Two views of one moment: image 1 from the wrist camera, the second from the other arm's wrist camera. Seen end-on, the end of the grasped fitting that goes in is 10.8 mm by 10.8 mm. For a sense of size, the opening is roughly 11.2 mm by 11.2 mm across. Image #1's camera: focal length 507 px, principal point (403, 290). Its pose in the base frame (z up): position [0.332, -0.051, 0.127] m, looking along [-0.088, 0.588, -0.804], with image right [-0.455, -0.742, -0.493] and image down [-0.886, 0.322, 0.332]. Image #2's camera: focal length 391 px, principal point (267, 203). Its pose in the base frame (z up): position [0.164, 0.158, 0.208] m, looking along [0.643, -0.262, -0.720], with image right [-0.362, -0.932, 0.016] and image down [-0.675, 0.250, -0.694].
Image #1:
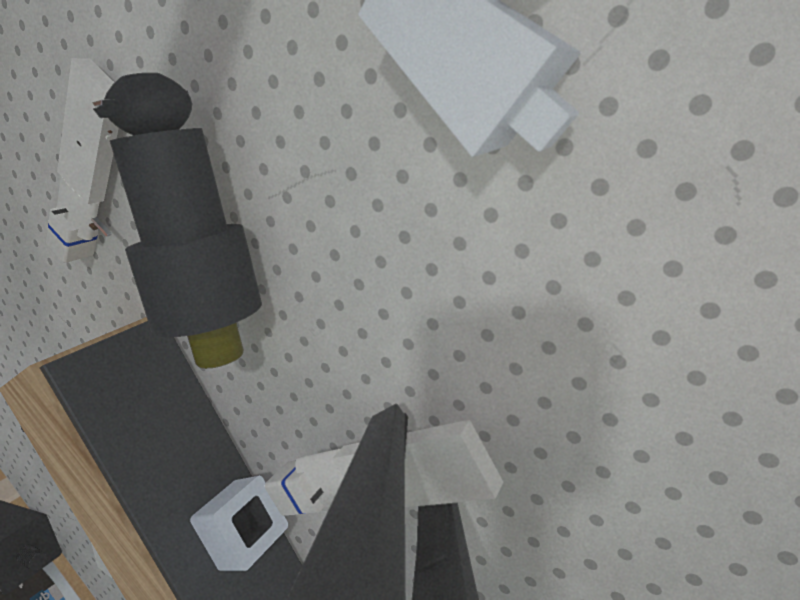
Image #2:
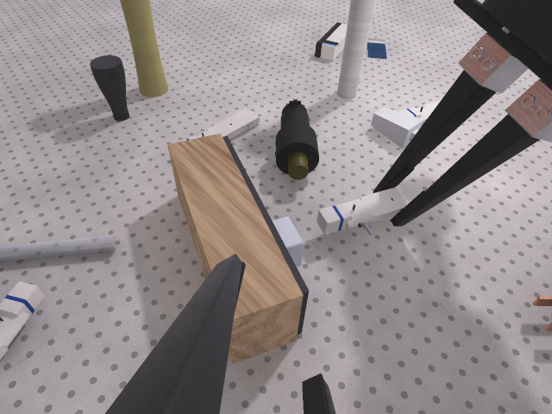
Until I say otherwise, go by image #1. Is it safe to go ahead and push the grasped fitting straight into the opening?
Not yet. Roll the grasped fitting 2° clockwise, as seen from its tail end. Move the grasped fitting 8 mm toward the bottom of the picture and 3 mm to the far side. Then guide it straight in.
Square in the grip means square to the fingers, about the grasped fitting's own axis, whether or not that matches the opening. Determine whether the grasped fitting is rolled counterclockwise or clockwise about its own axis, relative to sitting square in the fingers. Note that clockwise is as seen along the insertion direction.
Clockwise
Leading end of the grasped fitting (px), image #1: (285, 488)
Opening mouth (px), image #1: (252, 521)
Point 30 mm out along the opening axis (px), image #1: (315, 515)
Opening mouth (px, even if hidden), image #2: (294, 240)
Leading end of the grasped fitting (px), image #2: (321, 222)
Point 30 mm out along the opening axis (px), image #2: (345, 225)
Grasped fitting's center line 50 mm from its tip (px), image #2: (398, 200)
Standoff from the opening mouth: 20 mm
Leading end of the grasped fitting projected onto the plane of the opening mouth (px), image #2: (288, 232)
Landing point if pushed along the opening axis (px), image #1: (245, 494)
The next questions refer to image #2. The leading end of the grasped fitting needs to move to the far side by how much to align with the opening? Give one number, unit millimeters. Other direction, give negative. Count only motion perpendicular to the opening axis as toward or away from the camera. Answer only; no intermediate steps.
-6
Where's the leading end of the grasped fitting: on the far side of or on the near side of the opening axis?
Far side
